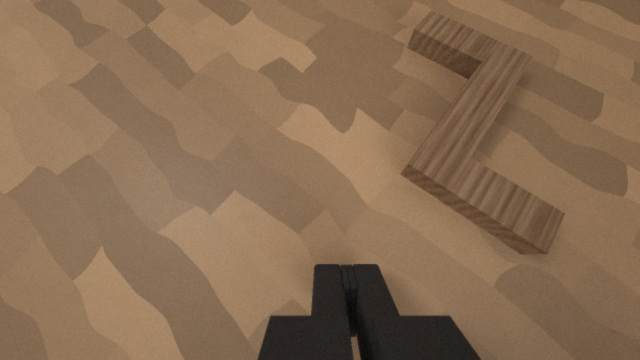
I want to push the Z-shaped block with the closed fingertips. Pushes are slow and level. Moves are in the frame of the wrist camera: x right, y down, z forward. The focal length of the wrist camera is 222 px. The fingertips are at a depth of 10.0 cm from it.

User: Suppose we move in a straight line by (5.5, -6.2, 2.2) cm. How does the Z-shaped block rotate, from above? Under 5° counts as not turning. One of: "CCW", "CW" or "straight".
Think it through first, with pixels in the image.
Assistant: The push goes from (346, 286) to (441, 154).
In the image, it goes mostly up.
The center of mass is at (469, 113).
The push's line passes through the center of mass.
Pushing up, through the center of mass, slides it with almost no turn.
Answer: straight

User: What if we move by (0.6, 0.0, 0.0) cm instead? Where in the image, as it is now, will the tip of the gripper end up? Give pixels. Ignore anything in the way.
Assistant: (360, 286)
